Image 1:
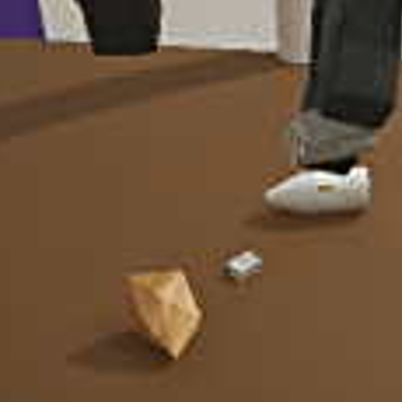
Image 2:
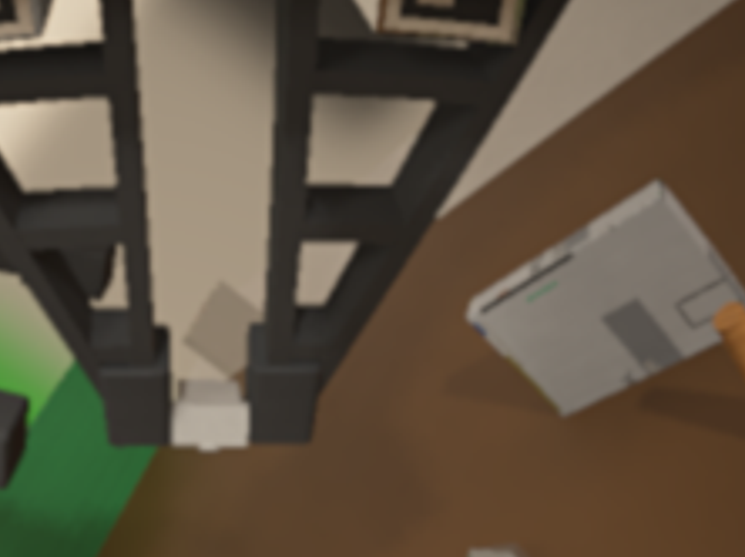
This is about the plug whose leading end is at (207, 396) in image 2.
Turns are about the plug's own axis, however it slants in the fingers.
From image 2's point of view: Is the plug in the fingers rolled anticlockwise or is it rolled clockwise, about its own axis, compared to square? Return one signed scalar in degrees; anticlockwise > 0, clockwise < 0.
-3
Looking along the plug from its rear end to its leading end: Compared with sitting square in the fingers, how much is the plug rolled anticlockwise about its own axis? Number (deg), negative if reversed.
-3
